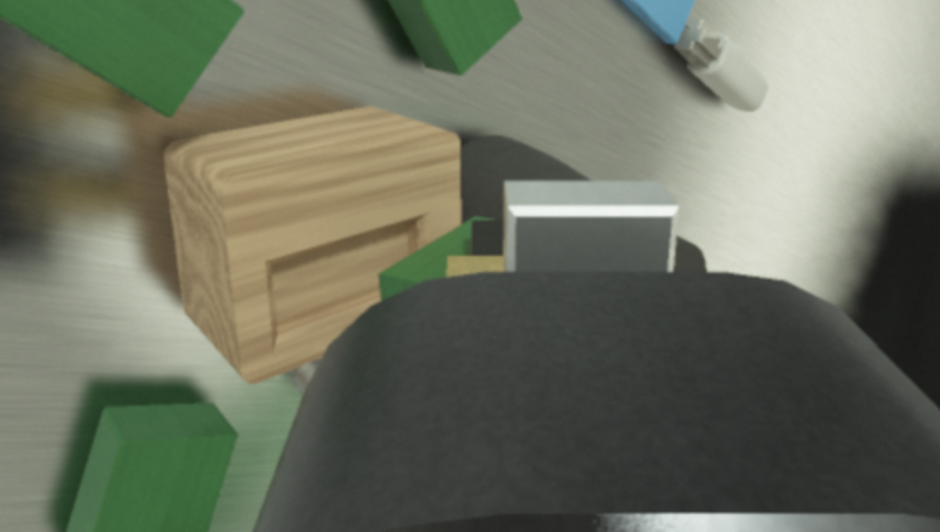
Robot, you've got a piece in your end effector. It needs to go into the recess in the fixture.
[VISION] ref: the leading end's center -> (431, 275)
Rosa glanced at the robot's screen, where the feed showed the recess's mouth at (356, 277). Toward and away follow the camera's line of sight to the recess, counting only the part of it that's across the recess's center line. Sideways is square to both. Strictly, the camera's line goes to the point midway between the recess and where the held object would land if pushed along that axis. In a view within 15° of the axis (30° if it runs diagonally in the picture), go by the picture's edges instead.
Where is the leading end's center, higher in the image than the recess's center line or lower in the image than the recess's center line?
Higher

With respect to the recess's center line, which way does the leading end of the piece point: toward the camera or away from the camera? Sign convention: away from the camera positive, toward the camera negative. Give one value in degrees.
-11

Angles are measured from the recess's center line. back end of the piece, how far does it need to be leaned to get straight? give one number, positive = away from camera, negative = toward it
-11°

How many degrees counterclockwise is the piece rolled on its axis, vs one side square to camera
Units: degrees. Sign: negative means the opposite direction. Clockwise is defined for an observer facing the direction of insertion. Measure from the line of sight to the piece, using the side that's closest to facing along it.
+29

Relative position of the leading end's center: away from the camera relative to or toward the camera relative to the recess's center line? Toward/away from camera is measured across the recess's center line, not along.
Away

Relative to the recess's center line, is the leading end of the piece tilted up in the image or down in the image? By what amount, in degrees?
Down, 15 degrees

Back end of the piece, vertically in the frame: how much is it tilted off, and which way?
15°, up

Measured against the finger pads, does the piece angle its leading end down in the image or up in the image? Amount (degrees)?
Hard to tell from this view: probably between 28 degrees up and 17 degrees down. A closer look or another angle would help.

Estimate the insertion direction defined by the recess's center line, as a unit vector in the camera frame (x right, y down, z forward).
[-0.64, -0.22, 0.73]

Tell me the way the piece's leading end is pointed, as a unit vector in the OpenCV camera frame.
[-0.85, -0.09, 0.52]

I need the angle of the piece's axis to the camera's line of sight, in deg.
57 degrees

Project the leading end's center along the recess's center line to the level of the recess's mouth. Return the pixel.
(398, 256)
